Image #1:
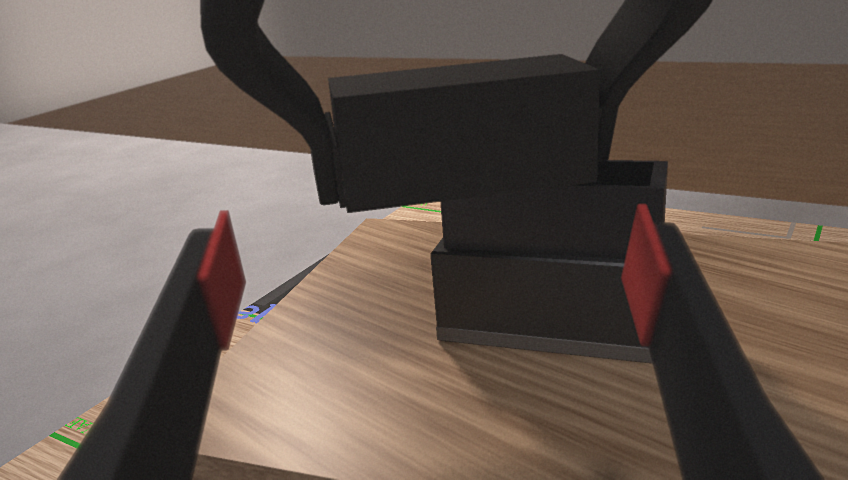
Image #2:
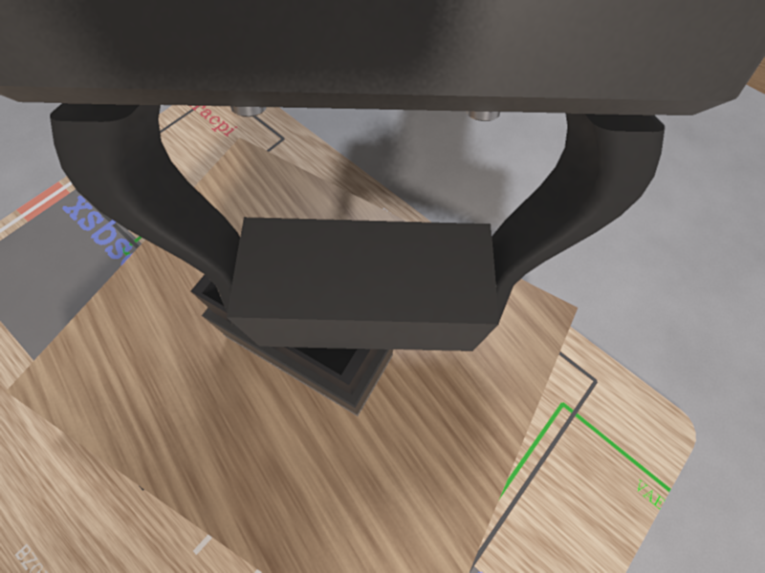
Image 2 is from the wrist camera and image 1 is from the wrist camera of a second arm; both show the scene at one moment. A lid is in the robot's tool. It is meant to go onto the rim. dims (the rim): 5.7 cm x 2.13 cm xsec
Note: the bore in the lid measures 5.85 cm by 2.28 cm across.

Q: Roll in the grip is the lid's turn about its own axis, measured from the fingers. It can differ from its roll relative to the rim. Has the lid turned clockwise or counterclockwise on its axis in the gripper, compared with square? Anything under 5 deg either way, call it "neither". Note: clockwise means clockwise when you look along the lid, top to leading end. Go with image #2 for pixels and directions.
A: neither

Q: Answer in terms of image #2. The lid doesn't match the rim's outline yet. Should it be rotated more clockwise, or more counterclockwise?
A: It should be rotated more clockwise.

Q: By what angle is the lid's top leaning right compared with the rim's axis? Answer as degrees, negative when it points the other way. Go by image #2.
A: -1

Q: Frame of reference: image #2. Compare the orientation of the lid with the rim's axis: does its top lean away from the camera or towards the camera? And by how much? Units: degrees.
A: 0 deg

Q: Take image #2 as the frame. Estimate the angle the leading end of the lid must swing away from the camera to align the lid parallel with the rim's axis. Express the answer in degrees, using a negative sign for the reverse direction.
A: 0
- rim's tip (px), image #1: (553, 171)
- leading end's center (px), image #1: (463, 181)
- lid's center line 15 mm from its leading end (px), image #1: (460, 124)
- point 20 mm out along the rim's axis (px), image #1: (552, 96)
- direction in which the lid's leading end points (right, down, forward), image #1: [0.07, 0.91, 0.40]
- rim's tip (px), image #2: (287, 307)
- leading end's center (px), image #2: (367, 306)
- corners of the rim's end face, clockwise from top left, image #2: (233, 239), (386, 323), (349, 385), (190, 291)
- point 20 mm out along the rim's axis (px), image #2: (272, 280)
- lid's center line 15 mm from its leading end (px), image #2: (366, 287)
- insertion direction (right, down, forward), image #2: [-0.03, 0.37, 0.93]
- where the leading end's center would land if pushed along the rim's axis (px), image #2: (367, 307)
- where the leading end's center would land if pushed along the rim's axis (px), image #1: (463, 184)

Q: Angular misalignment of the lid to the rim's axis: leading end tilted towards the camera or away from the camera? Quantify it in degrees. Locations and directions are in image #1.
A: 1 deg towards

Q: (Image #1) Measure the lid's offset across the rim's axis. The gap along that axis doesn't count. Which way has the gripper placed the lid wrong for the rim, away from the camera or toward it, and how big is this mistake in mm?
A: Toward the camera, 7.0 mm.

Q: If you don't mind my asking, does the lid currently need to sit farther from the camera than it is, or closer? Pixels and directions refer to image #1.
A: farther
